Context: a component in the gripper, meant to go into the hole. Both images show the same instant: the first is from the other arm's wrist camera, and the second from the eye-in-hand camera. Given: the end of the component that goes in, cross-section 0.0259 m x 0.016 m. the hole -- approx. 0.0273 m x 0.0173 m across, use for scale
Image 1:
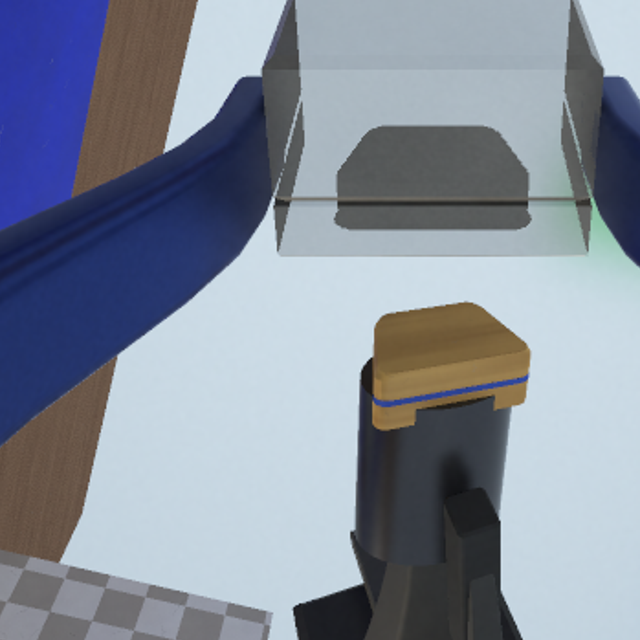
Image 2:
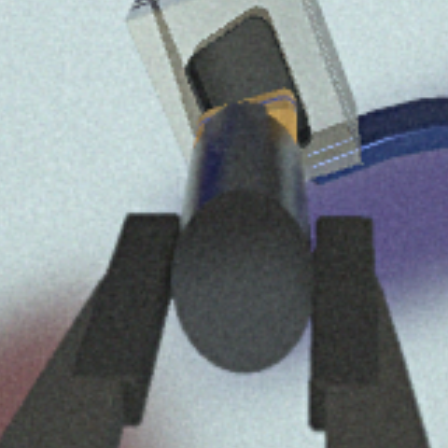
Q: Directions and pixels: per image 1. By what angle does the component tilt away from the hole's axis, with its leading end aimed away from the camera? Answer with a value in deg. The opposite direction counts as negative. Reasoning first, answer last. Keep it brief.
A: Leading end at [441, 333]
30 mm back along its center line: [431, 477]
If it were straight, that would be at [441, 468]
The difference has a component of 9.3 px towards the camera
At about 4.47 px/mm, that's 9.3 / 4.47 = 2.1 mm
Its tail end leans asin(2.1 / 30) = 4° that way, so its leading end points away from the camera
Answer: 4

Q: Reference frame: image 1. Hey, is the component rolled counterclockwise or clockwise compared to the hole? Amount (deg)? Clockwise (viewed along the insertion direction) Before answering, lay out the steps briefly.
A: Across its leading end, its midline runs from [369, 345] to [510, 323]
Matched to the hole, that would run from [366, 330] to [516, 337]
So it's rolled about 19° clockwise
Answer: clockwise, 19 degrees

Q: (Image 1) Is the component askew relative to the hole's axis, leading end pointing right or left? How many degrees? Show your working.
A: Leading end at [441, 333]
30 mm back along its center line: [431, 477]
If it were straight, that would be at [441, 468]
The difference has a component of 10.1 px left
At about 5.75 px/mm, that's 10.1 / 5.75 = 1.8 mm
Its tail end leans asin(1.8 / 30) = 3° that way, so its leading end points right
Answer: right, 3 degrees

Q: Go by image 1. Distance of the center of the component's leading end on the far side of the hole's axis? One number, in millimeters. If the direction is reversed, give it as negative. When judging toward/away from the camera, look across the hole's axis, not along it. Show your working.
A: Image 1: leading end at [441, 333], hole at [432, 195]
Image 2: leading end at [247, 161], hole at [245, 94]
Let g be the gap along the axis, d the offset away from image 1's camera, and s the offset to the right in image 1
s ≈ 1.5 mm
In image 1 it looks 22.2 mm out along the axis: 0.85 g - 0.53 d = 22.2
In image 2 it looks 1.9 mm across the axis (right is positive): -0.88 d + 0.48 s = 1.9
Solving: g = 25.3 mm, d = -1.3 mm
Answer: -1.3
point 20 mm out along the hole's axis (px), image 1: [432, 302]
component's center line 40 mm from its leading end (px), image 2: [243, 283]
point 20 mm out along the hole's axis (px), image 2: [238, 141]
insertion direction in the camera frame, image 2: [0.04, -0.33, 0.94]
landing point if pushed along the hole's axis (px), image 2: [255, 98]
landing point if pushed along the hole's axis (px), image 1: [442, 200]

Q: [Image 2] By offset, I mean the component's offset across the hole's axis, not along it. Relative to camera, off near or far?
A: Far

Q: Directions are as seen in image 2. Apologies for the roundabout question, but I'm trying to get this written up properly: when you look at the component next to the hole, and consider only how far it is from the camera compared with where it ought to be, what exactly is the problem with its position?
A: It's too far from the camera
